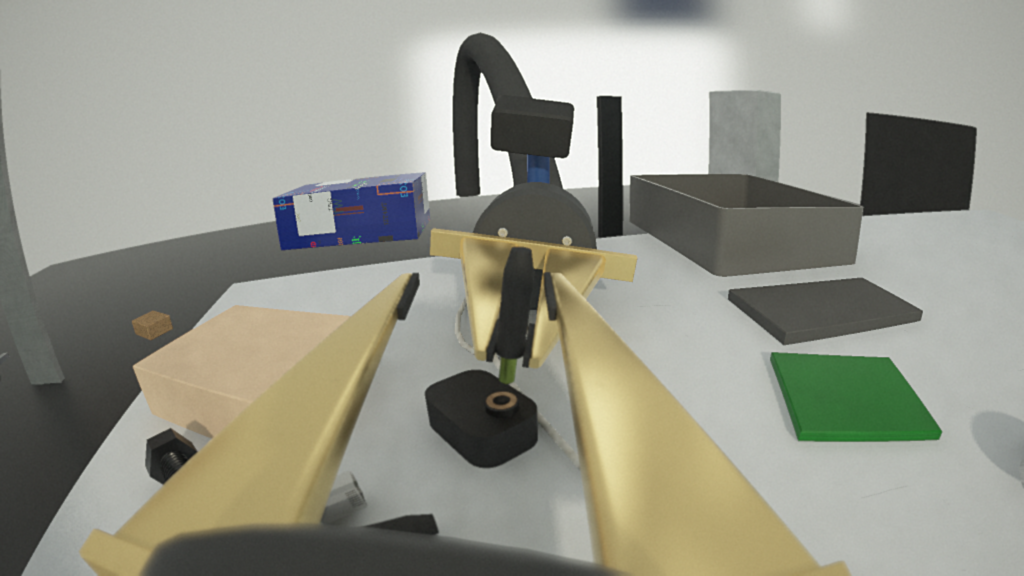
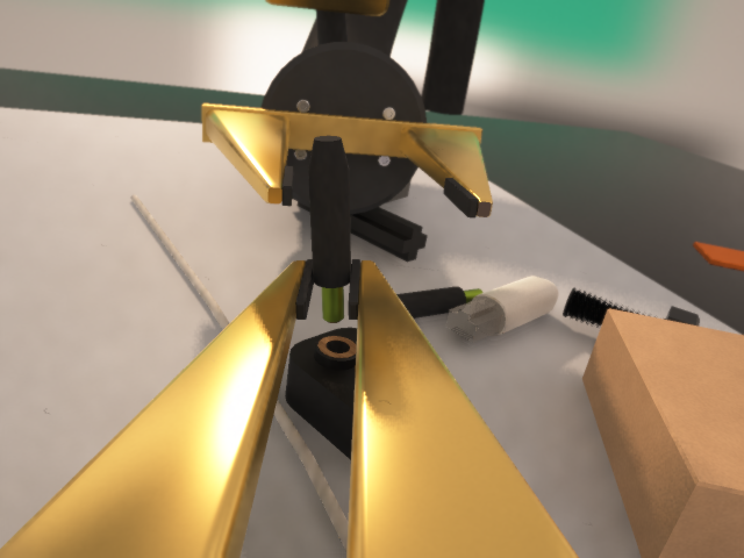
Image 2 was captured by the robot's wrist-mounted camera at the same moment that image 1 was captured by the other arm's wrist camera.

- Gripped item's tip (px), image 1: (506, 381)
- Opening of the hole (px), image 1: (501, 400)
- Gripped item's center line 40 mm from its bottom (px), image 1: (519, 266)
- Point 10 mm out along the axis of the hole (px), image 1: (499, 375)
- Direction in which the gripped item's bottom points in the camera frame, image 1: [-0.10, 0.93, 0.36]
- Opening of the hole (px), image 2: (337, 346)
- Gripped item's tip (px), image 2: (333, 319)
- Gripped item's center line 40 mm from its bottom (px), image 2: (328, 161)
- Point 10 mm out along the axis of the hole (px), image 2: (342, 312)
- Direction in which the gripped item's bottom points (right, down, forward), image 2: [0.00, 0.91, 0.42]
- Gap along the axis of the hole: 7.8 mm
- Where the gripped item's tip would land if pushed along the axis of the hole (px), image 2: (329, 345)
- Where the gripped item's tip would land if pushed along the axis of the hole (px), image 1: (507, 400)
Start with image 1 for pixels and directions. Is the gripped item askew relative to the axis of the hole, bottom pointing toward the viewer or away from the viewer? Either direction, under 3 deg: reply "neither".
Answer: neither
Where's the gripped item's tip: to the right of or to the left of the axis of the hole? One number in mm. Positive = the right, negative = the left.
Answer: 2.1
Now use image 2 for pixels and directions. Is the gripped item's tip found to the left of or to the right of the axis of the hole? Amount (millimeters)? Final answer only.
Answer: Left, 2.1 mm
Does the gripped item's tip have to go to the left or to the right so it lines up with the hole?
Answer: Right
